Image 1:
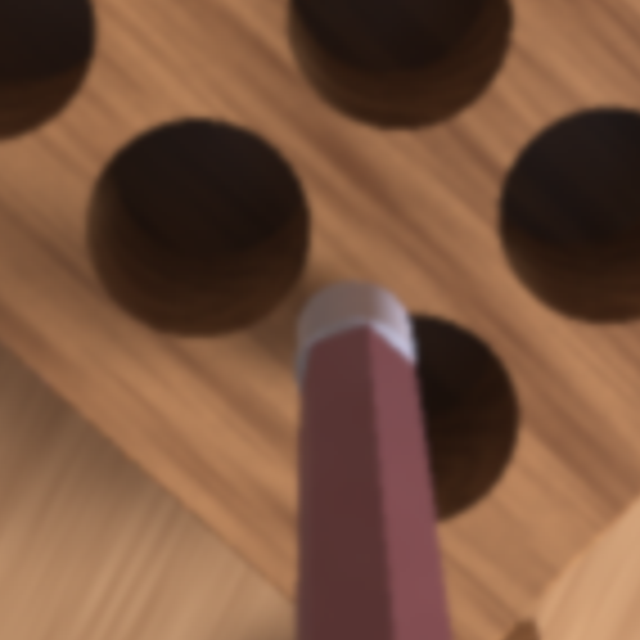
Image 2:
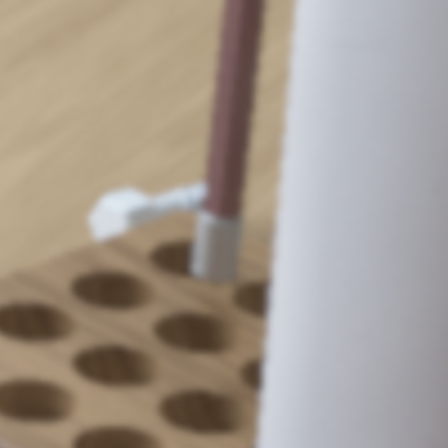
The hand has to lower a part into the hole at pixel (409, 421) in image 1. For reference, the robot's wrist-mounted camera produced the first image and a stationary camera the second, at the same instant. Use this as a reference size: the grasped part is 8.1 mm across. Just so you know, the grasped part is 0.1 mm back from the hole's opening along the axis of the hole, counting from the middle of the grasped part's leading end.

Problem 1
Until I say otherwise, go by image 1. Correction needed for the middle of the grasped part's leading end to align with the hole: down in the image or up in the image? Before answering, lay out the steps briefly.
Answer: Leading end at (353, 332), hole at (409, 421)
Gap along the axis ≈ 0.1 mm
Pushed straight in, it lands at (353, 331)
Its miss has a component of 90.2 px up in the image
Scale that way ≈ 13.51 px/mm
Offset = 90.2 / 13.51 = 6.7 mm
Answer: Down
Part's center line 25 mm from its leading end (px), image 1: (359, 428)
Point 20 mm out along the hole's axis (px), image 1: (419, 504)
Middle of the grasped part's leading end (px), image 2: (214, 276)
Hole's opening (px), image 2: (192, 259)
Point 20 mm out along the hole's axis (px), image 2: (202, 160)
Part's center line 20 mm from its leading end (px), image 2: (225, 176)
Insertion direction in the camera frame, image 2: [-0.05, 0.87, 0.50]
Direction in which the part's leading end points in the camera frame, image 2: [-0.05, 0.87, 0.50]
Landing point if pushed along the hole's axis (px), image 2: (214, 277)
